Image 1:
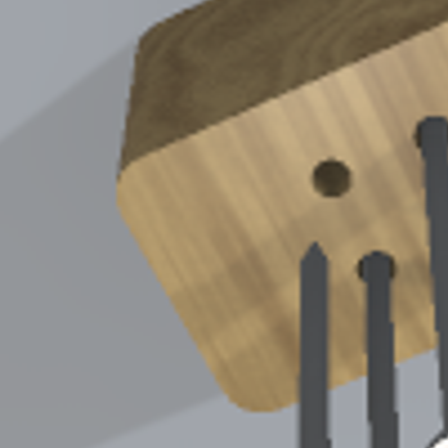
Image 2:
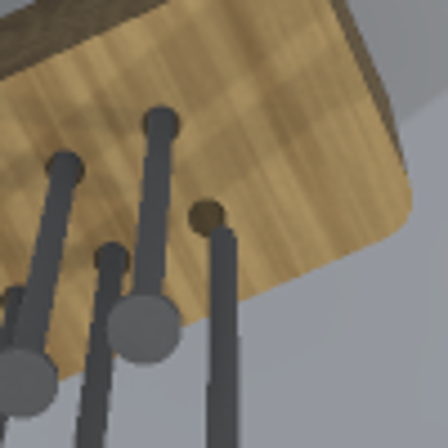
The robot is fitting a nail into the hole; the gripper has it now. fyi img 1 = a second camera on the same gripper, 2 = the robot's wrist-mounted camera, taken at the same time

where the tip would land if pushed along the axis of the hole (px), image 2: [222, 198]
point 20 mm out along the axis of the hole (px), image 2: [205, 306]
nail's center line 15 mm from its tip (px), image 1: [314, 348]
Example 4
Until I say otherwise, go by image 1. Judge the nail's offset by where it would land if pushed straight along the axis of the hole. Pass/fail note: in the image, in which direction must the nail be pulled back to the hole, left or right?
Right
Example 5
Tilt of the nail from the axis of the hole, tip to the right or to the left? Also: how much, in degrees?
0°
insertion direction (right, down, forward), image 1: [0.00, -0.65, 0.76]
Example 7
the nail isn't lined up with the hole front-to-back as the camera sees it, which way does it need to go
forward, toward the camera
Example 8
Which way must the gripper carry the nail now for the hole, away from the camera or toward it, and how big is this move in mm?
Toward the camera, 2 mm.
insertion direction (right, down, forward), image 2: [0.00, -0.45, 0.89]
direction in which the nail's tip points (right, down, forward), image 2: [0.00, -0.45, 0.89]
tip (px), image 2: [222, 225]
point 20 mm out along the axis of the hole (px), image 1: [332, 312]
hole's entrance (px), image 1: [331, 179]
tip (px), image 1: [314, 242]
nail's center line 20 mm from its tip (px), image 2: [223, 319]
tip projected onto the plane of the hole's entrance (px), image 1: [314, 199]
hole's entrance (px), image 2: [206, 218]
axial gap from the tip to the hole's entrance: 7 mm
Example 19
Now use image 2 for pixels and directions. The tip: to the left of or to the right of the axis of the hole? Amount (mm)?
1 mm right
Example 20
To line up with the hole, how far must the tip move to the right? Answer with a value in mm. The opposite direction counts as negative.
-1
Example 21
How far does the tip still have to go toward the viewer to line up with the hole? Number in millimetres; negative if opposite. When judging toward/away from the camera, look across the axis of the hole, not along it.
-2
